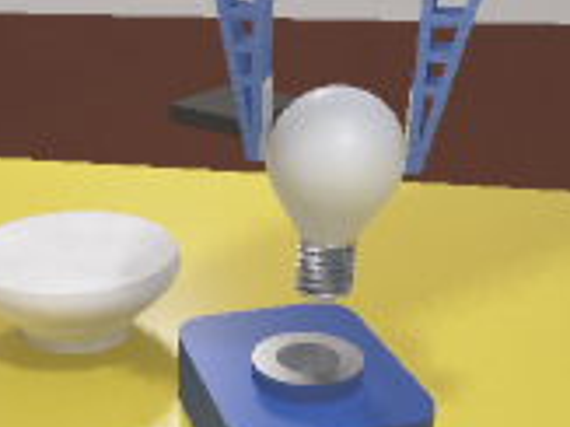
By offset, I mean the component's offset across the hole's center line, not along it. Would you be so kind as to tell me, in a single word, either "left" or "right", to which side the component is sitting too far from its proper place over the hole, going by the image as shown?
right
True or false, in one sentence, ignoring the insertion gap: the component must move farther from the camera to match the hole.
False, it must not move farther from the camera.
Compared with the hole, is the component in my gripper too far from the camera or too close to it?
It's too far from the camera.
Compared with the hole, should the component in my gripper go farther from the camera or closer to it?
It should go closer to the camera.
